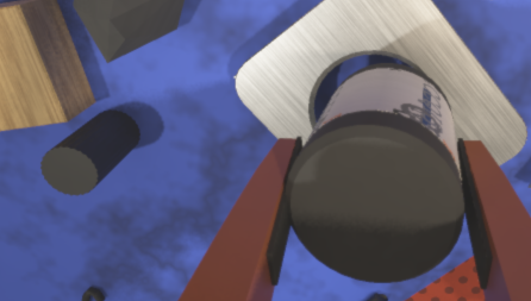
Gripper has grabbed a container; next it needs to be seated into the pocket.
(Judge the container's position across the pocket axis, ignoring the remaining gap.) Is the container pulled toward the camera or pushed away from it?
pulled

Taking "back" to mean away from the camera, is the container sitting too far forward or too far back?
too far forward

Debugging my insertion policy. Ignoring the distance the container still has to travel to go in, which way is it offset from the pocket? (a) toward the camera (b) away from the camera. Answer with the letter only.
a

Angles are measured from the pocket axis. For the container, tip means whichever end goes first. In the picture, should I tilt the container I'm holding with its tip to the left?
Yes

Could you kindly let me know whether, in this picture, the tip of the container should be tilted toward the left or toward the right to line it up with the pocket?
The tip should be tilted toward the left.

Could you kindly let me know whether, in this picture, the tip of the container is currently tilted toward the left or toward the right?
The tip is tilted toward the right.

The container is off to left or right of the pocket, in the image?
Right

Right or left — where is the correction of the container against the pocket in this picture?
Left

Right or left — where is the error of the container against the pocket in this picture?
Right

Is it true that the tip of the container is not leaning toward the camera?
Yes
